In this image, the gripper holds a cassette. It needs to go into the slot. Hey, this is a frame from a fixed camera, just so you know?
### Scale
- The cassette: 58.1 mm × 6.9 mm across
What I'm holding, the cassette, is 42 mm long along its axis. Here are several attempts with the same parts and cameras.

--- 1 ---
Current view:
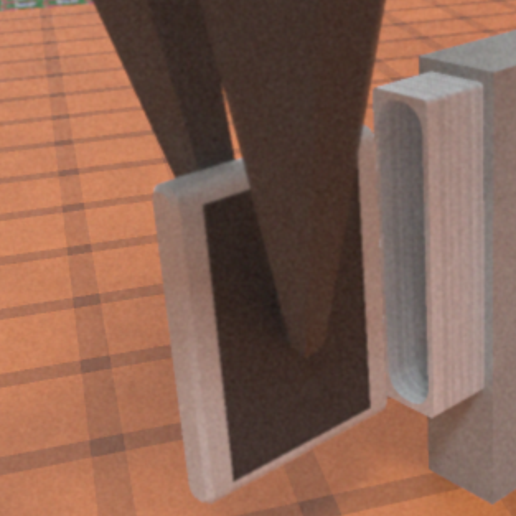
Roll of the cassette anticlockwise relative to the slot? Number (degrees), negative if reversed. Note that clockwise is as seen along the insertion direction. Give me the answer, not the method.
0
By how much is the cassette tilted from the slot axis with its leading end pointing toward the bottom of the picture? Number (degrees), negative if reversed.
0
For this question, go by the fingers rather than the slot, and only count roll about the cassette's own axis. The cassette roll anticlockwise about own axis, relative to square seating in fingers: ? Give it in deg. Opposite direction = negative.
15
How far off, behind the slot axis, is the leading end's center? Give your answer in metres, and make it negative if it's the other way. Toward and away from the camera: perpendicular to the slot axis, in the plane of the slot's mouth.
-0.0003
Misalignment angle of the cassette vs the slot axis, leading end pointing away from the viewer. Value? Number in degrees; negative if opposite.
0
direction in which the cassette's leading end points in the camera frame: [0.71, -0.30, 0.64]

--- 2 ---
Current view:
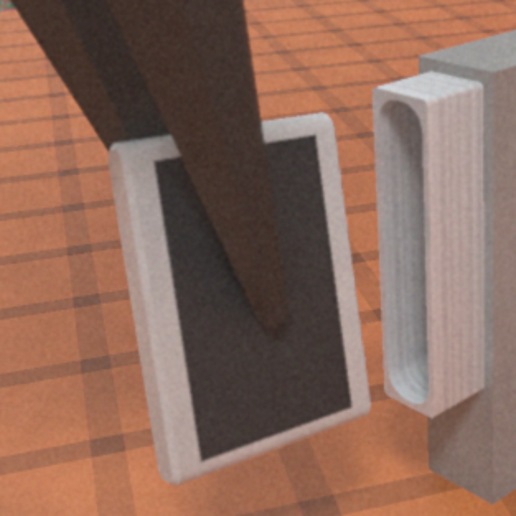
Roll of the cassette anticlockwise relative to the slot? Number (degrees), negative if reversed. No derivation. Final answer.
14
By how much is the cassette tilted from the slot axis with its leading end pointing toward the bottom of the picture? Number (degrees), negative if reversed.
7
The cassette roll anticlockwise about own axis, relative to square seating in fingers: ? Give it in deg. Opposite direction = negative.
14
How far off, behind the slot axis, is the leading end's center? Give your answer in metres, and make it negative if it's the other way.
0.0046
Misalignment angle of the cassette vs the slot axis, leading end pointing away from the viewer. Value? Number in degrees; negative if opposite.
-1
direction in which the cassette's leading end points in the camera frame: [0.76, -0.19, 0.62]

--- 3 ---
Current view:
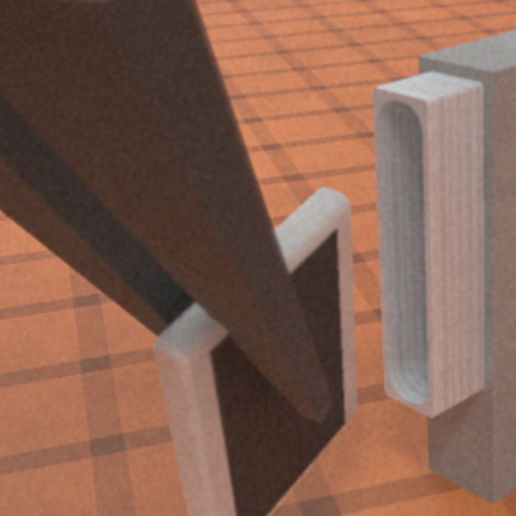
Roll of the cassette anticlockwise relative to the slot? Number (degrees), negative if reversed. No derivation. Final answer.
-14
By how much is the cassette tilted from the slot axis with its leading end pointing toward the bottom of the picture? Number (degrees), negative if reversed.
-19
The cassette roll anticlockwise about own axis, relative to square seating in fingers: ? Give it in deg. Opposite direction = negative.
-14
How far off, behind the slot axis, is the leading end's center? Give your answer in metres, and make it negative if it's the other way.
0.0021
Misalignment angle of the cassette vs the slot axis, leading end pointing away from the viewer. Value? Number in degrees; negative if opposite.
1
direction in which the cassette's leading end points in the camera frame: [0.53, -0.56, 0.63]

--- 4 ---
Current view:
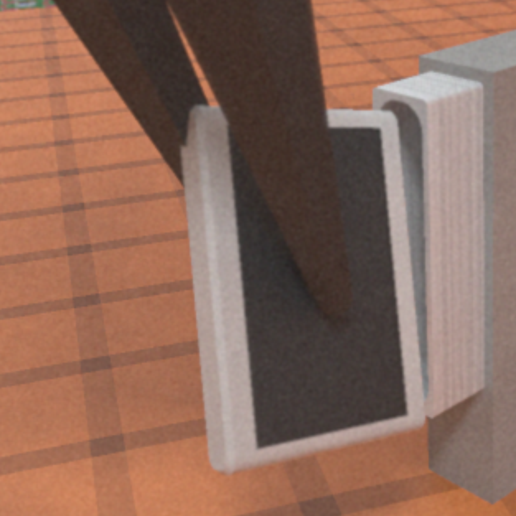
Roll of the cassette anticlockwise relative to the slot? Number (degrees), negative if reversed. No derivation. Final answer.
20
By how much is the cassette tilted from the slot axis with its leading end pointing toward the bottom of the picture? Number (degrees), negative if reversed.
13
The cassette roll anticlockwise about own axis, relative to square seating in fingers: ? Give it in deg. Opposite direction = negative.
20
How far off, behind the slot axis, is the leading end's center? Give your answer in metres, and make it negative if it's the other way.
-0.0067
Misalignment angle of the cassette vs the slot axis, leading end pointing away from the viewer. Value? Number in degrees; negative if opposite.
4
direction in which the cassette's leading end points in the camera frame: [0.73, -0.06, 0.68]

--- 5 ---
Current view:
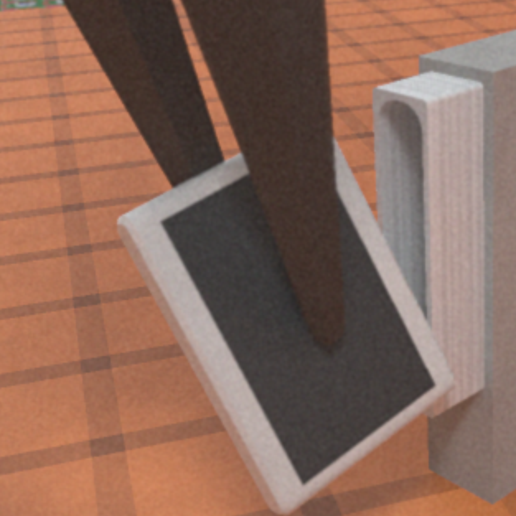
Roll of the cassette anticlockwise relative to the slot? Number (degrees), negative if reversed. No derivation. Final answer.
25
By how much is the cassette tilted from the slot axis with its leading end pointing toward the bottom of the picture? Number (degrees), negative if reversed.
-9
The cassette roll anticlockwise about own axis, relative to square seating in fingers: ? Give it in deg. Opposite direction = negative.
25
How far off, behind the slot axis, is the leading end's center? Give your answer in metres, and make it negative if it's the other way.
-0.0016
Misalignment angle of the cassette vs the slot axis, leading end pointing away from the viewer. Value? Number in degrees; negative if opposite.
-8
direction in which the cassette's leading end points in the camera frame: [0.72, -0.46, 0.52]
